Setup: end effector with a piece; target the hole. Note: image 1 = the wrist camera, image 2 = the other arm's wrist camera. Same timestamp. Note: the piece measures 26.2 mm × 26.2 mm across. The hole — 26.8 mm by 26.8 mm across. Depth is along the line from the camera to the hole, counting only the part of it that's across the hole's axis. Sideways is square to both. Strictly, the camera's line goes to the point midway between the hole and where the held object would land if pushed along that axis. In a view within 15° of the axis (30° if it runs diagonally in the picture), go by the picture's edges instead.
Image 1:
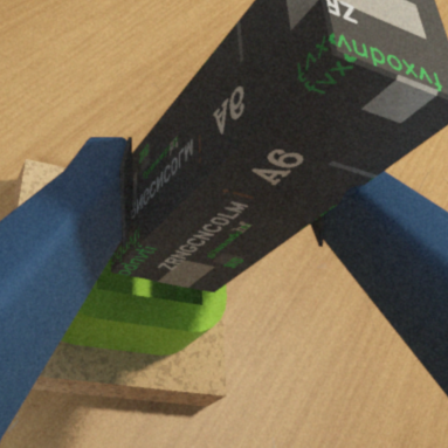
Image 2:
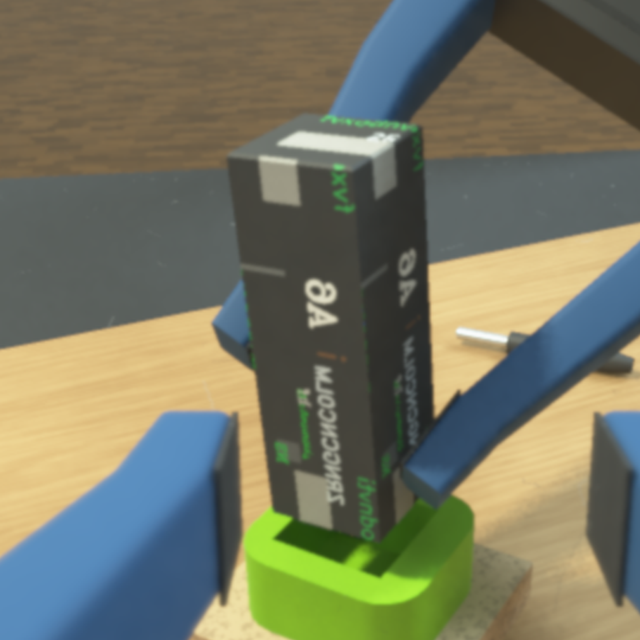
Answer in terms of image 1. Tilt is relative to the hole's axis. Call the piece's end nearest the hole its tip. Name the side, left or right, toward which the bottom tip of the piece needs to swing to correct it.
right
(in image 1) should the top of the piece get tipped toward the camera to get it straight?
yes
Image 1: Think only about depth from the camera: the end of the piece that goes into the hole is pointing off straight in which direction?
Toward the camera
